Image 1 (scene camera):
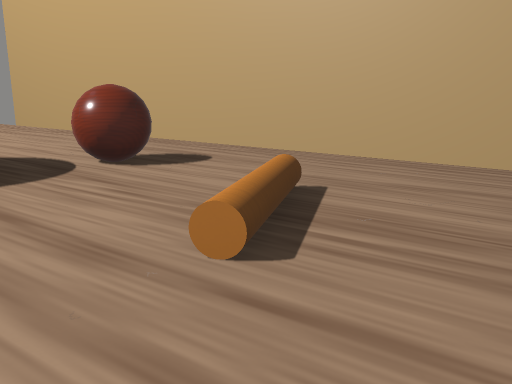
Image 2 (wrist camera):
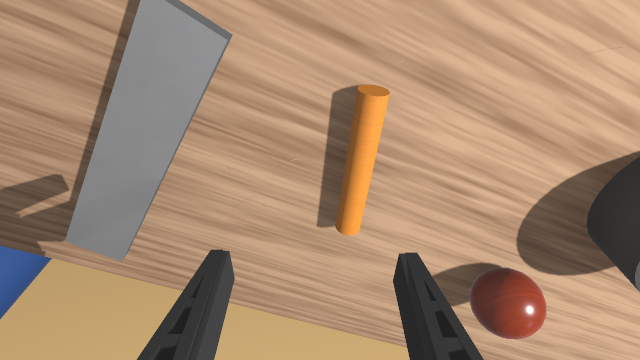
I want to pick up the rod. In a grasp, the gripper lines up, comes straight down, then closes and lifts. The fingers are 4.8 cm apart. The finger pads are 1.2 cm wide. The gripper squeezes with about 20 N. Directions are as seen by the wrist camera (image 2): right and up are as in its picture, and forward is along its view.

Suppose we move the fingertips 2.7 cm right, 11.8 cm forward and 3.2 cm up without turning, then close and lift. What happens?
It's held firmly, and lifts cleanly.

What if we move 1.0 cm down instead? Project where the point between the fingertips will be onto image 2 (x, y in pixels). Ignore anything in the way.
[314, 299]
